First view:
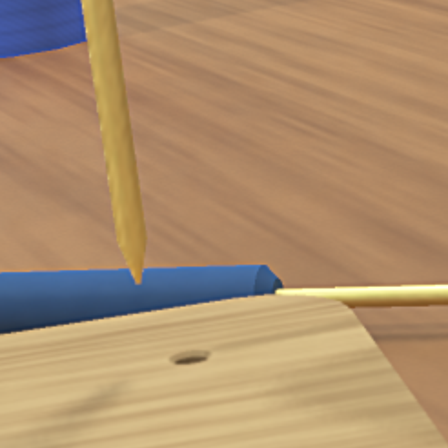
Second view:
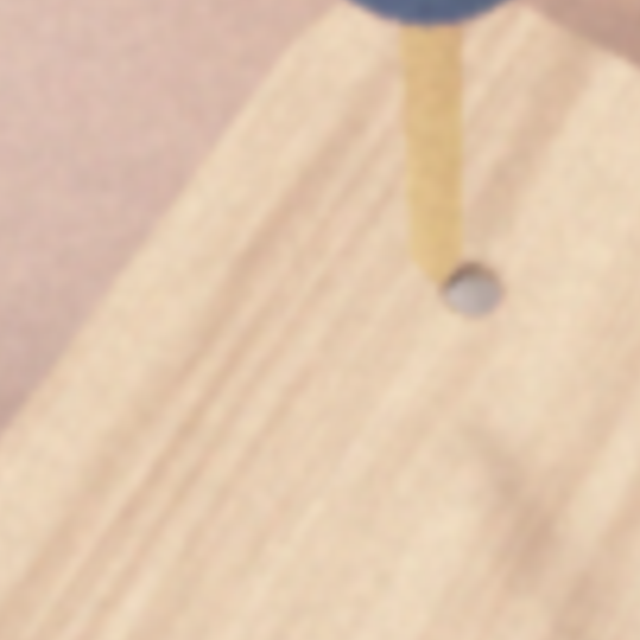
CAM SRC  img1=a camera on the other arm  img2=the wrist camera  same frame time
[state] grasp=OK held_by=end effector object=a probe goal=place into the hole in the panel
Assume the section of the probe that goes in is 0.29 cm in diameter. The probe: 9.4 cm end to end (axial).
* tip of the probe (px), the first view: (138, 283)
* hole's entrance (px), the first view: (190, 357)
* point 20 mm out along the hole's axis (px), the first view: (162, 156)
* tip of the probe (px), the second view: (436, 281)
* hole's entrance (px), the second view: (474, 286)
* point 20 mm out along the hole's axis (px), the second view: (483, 130)
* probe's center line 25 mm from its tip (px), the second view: (431, 56)
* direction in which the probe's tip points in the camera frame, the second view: [0.02, 0.49, 0.87]
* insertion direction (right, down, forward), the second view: [0.00, 0.48, 0.88]
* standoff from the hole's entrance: 8.0 mm
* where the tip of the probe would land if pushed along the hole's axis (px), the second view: (435, 337)
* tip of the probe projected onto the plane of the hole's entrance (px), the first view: (150, 362)

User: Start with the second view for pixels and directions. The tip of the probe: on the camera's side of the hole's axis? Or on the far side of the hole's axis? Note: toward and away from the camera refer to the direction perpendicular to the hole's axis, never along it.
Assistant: camera's side

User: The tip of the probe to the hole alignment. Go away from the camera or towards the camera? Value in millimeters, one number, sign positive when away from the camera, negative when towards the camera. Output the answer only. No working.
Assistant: 3.3
